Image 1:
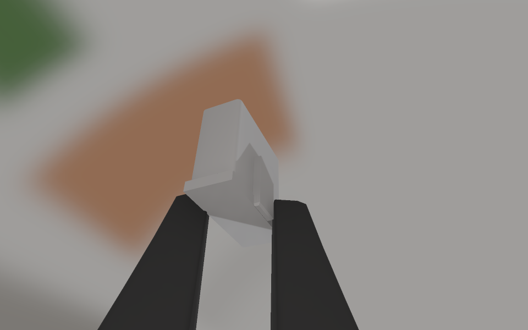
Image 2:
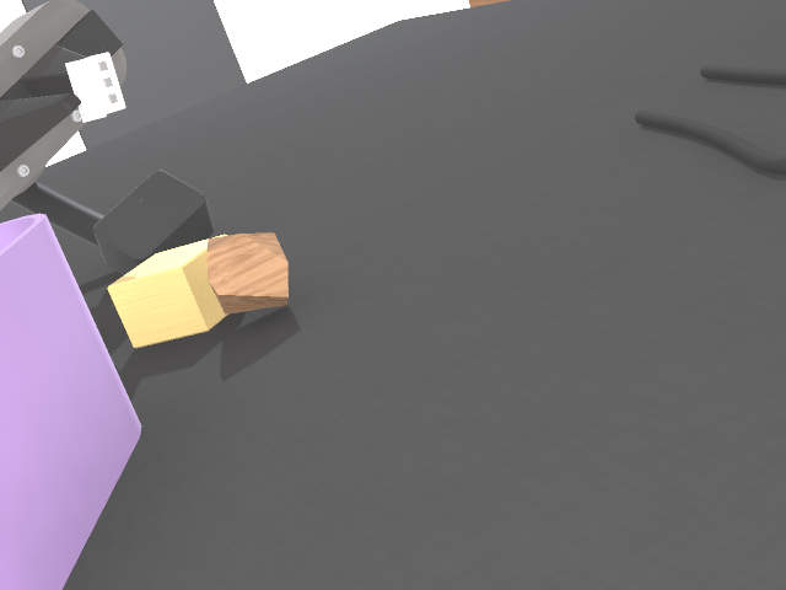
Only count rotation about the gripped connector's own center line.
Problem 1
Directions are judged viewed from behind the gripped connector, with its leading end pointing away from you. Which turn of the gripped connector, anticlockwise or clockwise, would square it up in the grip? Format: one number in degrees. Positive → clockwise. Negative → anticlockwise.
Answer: 28
